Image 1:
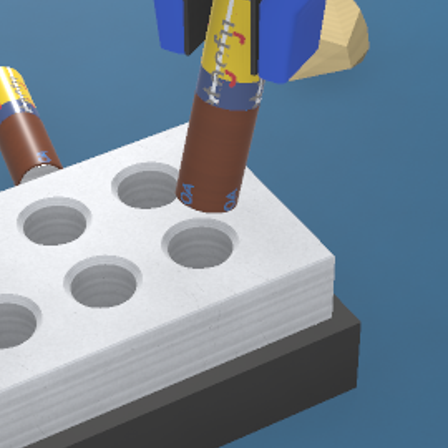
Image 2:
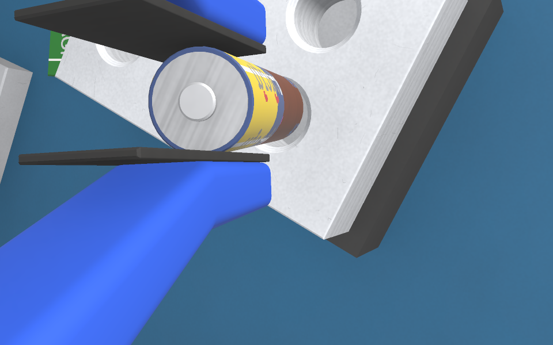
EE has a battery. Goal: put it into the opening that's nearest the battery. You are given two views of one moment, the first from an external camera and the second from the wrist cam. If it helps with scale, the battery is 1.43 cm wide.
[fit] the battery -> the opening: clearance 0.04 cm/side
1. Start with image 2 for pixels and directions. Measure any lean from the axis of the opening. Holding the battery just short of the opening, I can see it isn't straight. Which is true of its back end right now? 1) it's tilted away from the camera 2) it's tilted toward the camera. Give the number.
2

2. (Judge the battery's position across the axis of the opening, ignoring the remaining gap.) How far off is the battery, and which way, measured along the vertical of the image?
1 mm toward the top

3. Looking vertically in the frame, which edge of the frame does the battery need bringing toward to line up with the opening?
The bottom edge

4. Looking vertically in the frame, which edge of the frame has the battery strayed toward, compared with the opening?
The top edge

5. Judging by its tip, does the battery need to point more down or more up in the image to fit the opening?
down

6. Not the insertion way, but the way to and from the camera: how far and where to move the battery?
3 mm farther from the camera

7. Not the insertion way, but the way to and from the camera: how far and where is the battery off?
3 mm too close to the camera

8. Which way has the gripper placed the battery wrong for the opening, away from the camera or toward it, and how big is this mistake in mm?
Toward the camera, 3 mm.
